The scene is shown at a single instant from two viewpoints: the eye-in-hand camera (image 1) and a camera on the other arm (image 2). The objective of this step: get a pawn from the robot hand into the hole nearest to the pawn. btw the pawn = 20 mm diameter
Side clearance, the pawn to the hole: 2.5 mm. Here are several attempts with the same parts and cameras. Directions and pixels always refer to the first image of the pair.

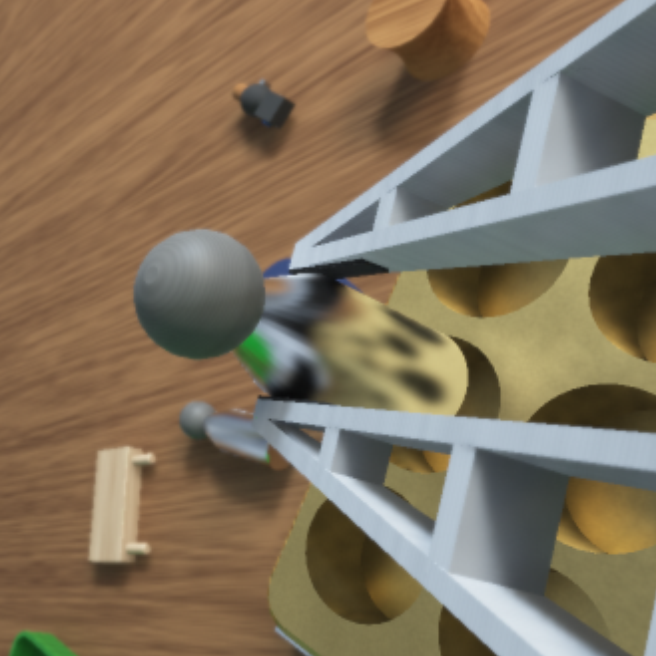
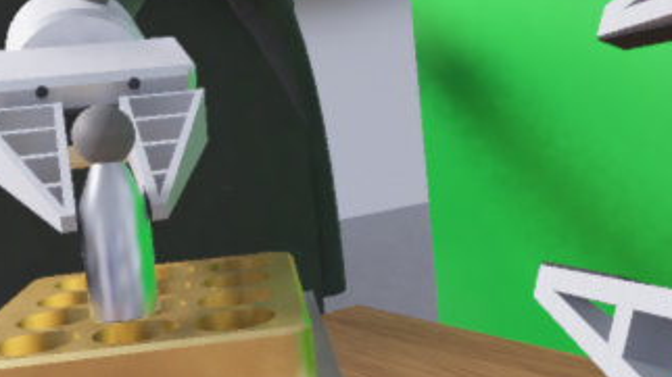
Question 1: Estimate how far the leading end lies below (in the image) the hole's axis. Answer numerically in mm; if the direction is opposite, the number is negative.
-2.0

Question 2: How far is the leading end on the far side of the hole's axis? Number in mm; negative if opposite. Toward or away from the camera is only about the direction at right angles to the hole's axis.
0.8
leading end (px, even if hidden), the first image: [412, 384]

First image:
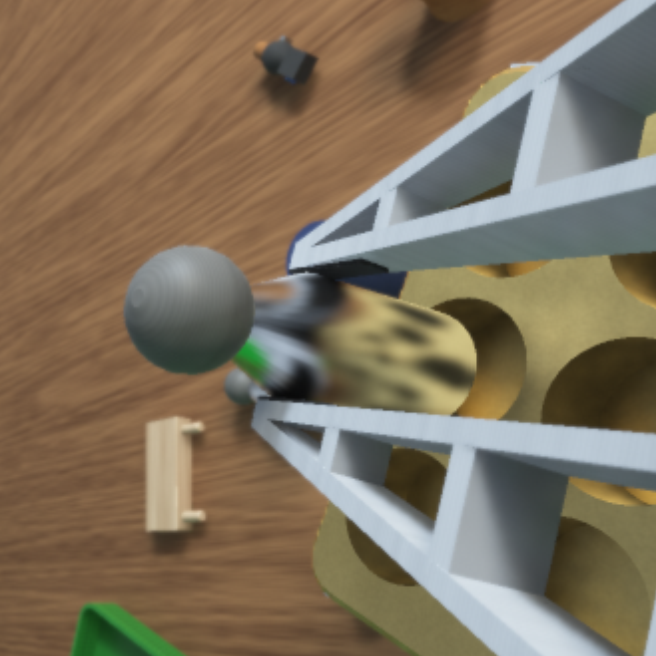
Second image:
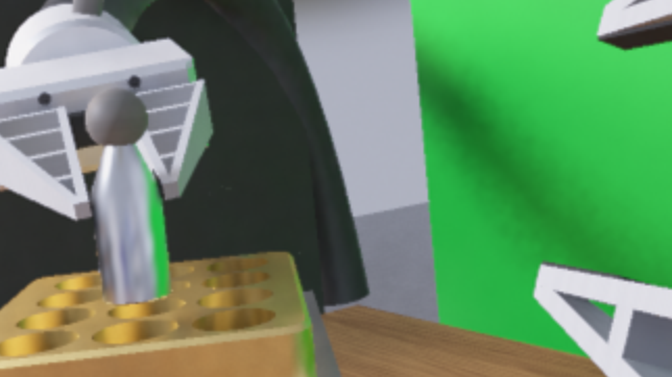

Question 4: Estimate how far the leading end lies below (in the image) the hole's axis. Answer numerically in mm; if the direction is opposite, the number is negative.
1.8

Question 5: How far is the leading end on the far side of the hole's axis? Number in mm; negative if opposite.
-0.8
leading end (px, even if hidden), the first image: [422, 368]

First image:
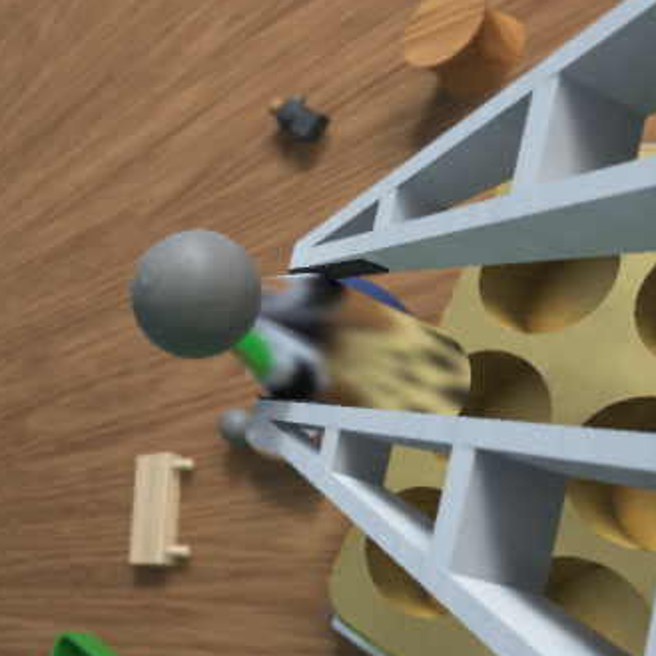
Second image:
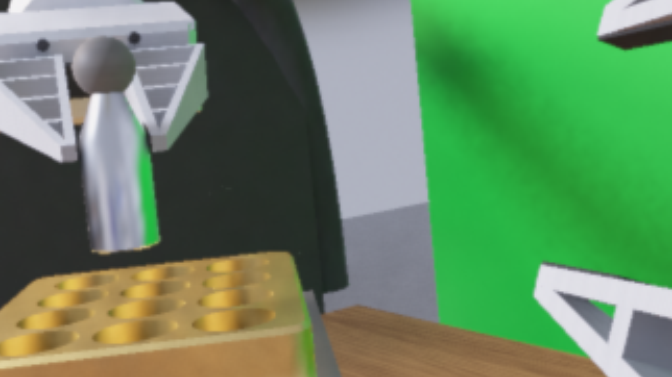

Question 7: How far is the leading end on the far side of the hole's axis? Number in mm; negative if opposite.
-2.0
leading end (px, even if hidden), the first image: [415, 384]
